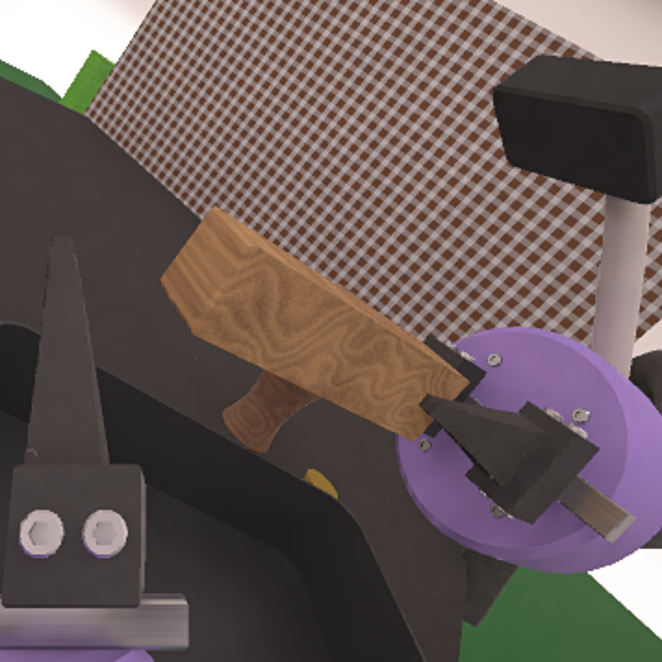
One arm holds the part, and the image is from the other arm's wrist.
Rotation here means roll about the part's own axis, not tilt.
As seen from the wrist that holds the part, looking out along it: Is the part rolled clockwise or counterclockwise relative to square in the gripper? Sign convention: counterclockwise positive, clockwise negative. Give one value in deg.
4
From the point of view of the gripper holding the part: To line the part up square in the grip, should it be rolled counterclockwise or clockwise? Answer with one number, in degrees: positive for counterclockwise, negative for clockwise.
-4
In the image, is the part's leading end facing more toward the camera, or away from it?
Toward
